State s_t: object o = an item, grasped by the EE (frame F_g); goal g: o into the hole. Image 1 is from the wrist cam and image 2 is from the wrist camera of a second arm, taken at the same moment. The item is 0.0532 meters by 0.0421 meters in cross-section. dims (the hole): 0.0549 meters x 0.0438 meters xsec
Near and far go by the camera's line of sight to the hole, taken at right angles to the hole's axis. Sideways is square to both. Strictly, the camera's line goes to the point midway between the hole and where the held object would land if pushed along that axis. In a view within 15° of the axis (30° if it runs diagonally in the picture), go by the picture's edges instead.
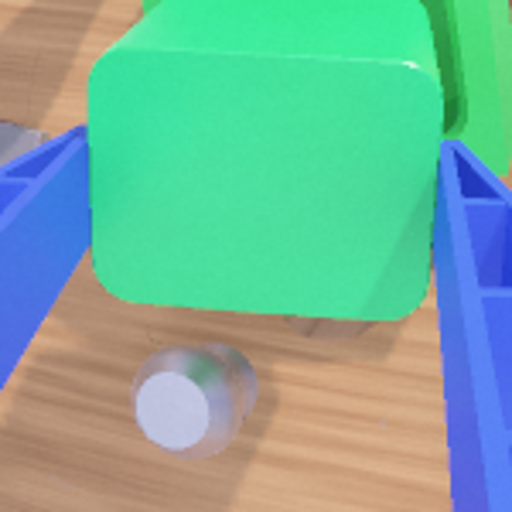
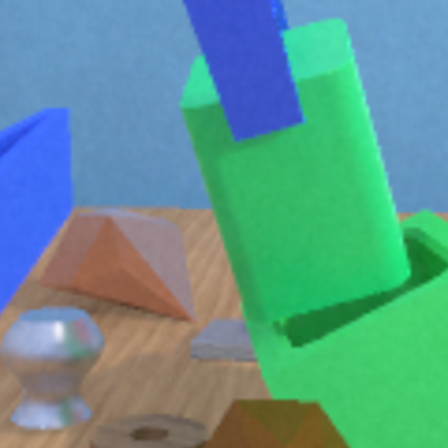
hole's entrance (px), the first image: [317, 53]
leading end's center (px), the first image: [292, 89]
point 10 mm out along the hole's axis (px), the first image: [305, 73]
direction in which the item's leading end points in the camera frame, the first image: [0.06, -0.24, 0.97]
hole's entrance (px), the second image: [355, 282]
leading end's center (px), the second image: [325, 260]
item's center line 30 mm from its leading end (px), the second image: [295, 156]
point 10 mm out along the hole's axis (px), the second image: [339, 248]
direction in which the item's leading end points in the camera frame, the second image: [0.26, 0.94, 0.24]
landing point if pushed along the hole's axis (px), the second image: [338, 286]
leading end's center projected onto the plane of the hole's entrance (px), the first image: [302, 73]
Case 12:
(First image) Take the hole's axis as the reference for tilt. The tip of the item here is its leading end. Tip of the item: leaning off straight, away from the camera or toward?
Away
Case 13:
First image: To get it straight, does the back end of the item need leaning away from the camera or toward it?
Away from the camera
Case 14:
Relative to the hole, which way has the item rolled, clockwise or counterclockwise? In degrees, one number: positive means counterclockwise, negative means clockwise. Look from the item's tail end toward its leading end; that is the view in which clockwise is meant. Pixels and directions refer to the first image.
-11
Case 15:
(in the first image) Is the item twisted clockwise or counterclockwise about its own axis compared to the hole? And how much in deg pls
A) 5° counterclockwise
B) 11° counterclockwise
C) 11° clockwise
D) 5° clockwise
C
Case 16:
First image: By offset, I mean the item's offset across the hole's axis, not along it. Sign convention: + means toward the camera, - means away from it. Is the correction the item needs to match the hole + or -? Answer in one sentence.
The correction is +.
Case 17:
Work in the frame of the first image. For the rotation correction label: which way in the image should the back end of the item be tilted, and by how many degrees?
Left, 4°
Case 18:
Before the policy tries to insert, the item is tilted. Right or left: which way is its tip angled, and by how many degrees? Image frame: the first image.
Left, 4 degrees
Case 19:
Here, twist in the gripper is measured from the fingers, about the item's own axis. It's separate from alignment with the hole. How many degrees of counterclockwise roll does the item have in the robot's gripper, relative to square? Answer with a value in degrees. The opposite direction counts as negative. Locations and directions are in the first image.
-1
